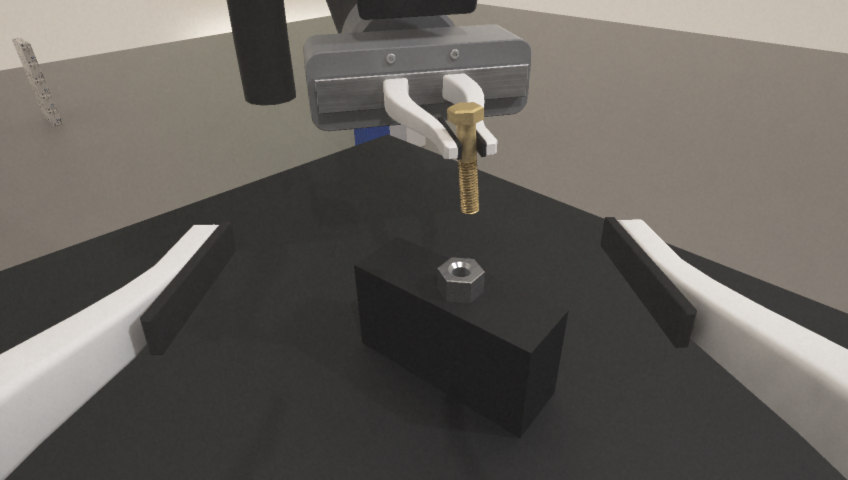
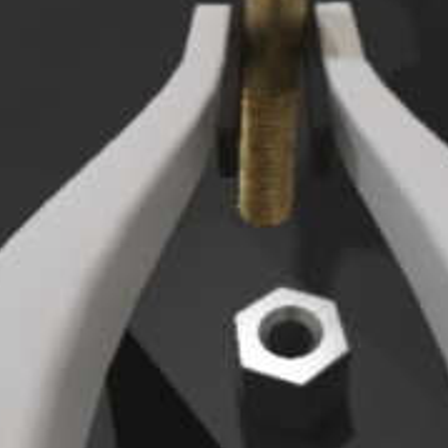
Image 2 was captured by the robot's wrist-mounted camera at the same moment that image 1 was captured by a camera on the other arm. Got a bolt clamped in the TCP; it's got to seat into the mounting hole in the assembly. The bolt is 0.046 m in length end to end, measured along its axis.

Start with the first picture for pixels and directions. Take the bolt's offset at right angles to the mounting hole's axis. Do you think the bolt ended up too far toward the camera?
No

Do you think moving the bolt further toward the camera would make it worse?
No

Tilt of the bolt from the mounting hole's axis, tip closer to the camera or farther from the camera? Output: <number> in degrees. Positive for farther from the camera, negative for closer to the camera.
-2

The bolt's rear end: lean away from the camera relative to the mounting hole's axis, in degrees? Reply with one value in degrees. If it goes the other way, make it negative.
2

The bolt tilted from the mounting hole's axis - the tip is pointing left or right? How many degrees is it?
right, 4°

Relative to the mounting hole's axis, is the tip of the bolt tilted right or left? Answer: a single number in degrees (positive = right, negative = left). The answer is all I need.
4
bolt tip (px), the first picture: (469,210)
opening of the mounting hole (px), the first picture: (461,269)
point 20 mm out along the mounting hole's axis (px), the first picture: (461,232)
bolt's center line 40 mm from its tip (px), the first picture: (465,120)
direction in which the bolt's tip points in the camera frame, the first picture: [0.08, 0.86, 0.50]
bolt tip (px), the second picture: (264,209)
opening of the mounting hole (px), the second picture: (290,331)
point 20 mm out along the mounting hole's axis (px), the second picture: (290,243)
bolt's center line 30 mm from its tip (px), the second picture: (273,42)
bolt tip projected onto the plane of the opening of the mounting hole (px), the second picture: (267,343)
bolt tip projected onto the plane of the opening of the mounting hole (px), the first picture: (468,265)
